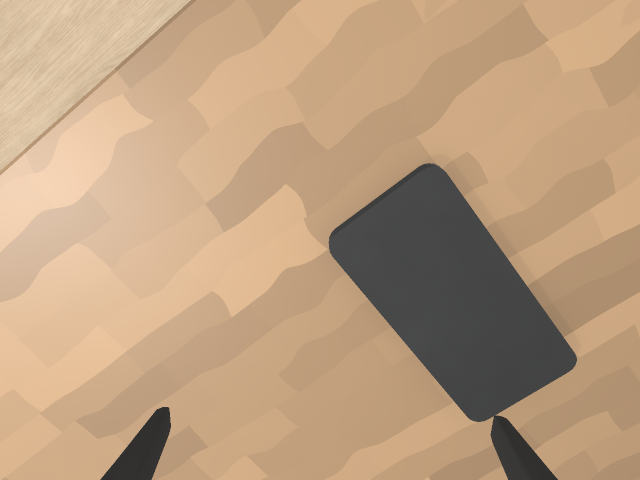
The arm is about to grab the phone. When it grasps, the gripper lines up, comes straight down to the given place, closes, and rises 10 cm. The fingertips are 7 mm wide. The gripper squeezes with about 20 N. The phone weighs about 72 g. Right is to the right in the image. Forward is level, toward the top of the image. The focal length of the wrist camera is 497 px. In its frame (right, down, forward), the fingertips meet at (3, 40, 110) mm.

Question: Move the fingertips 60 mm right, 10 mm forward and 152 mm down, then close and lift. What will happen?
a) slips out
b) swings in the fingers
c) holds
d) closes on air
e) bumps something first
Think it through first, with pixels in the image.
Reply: Open fingertips: (374, 194) and (515, 198)
Their height above the table: 6 mm
Way in: clear.
The fingers overlap it by 3 mm from their tips.
They meet a corner or a slope.
That's too steep for friction to hold.
Answer: a
